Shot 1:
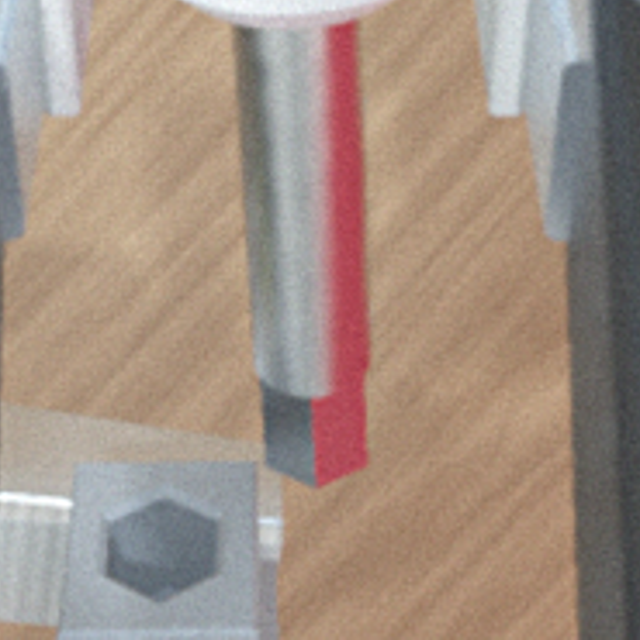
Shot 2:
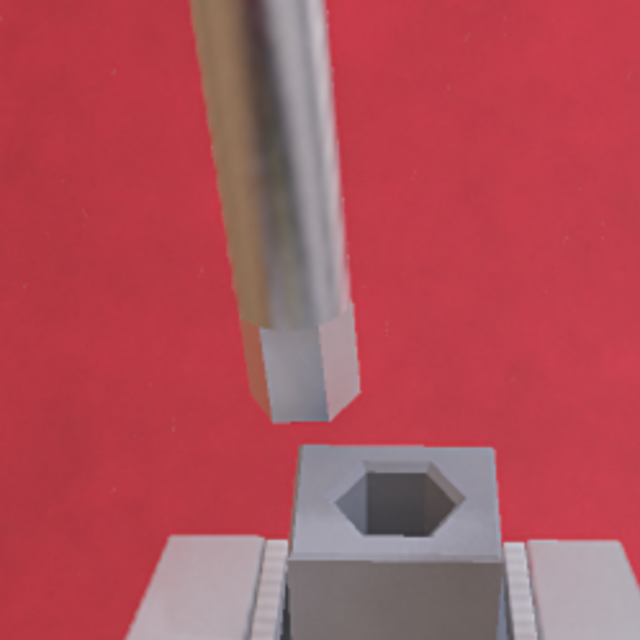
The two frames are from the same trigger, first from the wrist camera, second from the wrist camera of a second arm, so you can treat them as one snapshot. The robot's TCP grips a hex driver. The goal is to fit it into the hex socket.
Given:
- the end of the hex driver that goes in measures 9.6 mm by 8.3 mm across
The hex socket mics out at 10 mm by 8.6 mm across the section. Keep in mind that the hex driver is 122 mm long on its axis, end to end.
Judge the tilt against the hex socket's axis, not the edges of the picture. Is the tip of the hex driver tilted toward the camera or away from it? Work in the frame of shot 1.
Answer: toward

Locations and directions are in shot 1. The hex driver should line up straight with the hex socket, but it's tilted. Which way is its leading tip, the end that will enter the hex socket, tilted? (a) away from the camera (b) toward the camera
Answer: b

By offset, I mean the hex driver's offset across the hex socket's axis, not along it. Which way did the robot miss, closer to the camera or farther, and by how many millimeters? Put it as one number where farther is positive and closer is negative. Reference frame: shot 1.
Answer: +7.6 mm

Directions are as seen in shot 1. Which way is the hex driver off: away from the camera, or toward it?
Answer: away

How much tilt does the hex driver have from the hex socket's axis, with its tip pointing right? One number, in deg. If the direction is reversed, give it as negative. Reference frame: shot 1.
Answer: 2

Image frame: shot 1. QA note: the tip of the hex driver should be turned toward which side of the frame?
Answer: Left
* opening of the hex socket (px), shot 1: (161, 541)
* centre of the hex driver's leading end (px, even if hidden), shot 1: (317, 450)
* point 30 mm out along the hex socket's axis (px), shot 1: (147, 248)
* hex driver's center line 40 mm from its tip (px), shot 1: (296, 33)
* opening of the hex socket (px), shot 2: (395, 497)
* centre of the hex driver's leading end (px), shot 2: (306, 398)
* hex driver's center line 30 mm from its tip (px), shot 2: (264, 56)
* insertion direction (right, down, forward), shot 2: [-0.02, 0.75, 0.66]
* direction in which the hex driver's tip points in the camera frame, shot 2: [0.05, 0.72, 0.69]
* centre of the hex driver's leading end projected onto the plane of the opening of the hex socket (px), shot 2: (306, 409)
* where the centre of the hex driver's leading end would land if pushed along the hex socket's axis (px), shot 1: (317, 460)
